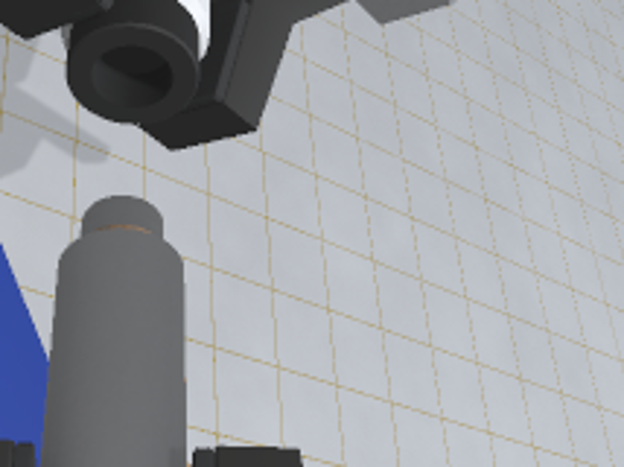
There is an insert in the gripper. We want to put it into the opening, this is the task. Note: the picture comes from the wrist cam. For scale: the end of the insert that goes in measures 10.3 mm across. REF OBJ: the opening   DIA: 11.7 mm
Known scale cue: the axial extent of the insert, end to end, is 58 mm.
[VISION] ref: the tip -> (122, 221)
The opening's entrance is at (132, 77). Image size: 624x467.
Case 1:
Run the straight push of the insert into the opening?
Yes. It's lined up and straight, so guide it straight in.
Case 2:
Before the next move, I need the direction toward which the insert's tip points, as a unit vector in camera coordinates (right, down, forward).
[0.00, -0.68, 0.74]
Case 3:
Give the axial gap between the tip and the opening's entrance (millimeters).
27.6
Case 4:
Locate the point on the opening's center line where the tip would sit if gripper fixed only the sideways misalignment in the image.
(122, 222)
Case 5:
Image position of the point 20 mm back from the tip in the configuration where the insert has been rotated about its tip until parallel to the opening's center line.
(114, 355)
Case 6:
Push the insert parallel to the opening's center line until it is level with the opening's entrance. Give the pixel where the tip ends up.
(132, 77)
